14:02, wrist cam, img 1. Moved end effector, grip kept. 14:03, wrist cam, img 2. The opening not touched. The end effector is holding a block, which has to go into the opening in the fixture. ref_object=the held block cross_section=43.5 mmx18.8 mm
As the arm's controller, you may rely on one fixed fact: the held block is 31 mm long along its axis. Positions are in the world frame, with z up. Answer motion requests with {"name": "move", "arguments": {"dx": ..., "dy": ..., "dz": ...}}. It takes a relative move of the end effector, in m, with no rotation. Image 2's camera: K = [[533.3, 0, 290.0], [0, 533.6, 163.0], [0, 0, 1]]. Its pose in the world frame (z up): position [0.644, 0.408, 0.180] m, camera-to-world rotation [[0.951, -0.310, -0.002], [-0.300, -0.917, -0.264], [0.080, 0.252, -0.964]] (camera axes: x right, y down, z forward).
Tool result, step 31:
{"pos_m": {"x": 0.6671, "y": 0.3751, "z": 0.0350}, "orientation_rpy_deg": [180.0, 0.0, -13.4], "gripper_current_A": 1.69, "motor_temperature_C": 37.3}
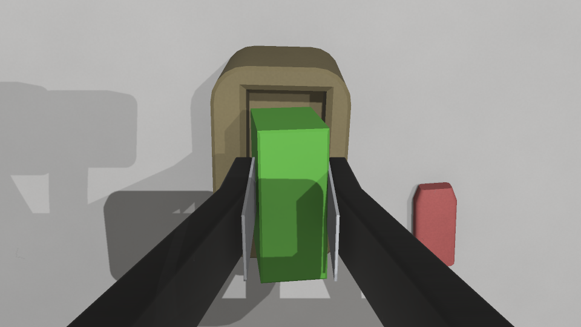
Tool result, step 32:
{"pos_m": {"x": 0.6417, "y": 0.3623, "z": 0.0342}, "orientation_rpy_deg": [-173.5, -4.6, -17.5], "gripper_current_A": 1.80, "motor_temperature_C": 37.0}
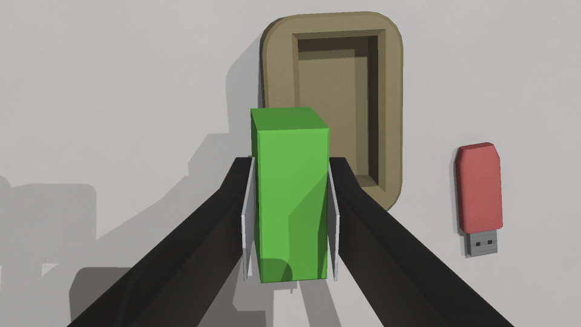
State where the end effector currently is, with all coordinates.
{"x": 0.6417, "y": 0.3623, "z": 0.0342}
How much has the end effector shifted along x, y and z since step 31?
{"x": -0.0254, "y": -0.0128, "z": -0.0008}
